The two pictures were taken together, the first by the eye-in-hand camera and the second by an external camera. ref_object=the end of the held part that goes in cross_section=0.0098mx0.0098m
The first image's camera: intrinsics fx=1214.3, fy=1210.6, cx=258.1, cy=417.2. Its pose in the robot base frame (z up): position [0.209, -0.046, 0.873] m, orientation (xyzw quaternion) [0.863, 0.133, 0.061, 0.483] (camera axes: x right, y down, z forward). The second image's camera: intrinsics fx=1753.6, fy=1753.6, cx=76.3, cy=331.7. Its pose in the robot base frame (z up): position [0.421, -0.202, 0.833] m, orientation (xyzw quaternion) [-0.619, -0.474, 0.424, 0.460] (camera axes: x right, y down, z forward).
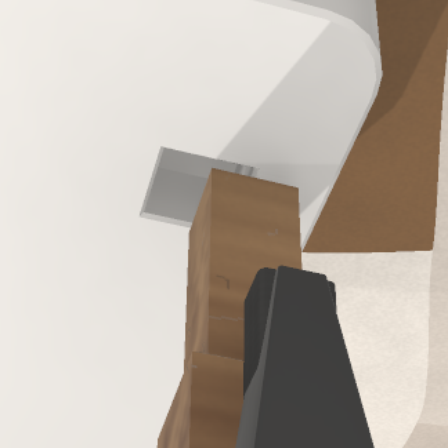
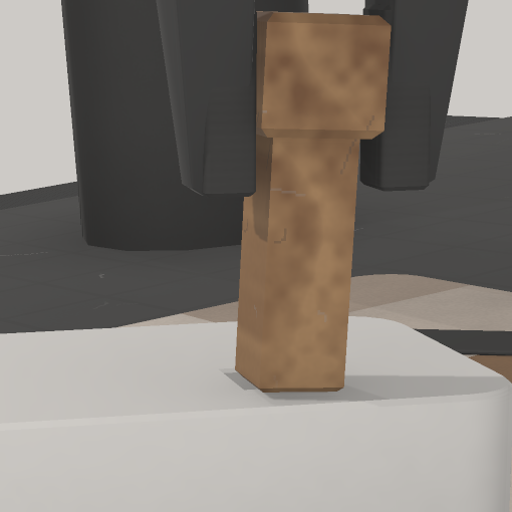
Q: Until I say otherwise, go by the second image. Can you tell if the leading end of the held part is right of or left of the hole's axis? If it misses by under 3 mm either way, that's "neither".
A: neither

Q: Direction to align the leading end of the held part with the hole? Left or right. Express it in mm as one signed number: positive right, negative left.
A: -1

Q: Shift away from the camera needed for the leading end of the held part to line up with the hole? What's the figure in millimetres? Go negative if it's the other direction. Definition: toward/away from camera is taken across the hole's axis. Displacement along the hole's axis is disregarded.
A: 5

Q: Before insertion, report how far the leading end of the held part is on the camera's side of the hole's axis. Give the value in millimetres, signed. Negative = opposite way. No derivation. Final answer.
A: 5

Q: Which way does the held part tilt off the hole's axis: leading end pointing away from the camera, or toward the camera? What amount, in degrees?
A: Toward, 1°

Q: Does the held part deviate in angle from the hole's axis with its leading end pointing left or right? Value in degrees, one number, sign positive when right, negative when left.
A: -3

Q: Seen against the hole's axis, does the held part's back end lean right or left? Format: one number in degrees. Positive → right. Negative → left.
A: 3

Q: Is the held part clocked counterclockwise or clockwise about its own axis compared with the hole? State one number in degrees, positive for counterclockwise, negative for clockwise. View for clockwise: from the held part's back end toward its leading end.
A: 0
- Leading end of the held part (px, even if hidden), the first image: (242, 206)
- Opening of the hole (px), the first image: (197, 193)
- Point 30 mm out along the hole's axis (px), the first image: (188, 410)
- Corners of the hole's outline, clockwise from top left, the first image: (163, 150), (254, 170), (229, 233), (143, 215)
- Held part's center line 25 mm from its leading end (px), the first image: (243, 376)
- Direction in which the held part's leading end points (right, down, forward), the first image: [-0.01, -0.78, 0.63]
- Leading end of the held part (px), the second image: (288, 383)
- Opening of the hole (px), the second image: (275, 376)
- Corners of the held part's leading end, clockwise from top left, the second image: (241, 375), (312, 375), (336, 391), (262, 392)
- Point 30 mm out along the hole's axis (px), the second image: (278, 118)
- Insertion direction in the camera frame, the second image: [0.01, 0.98, 0.20]
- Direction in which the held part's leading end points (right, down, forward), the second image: [-0.03, 0.98, 0.19]
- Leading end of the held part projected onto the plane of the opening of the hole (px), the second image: (288, 386)
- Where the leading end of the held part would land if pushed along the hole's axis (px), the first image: (242, 204)

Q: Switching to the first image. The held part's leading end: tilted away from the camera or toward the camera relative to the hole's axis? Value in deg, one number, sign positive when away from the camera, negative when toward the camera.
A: 3

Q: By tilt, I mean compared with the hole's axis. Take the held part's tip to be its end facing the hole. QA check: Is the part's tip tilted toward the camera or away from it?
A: The tip is tilted 3° away from the camera.
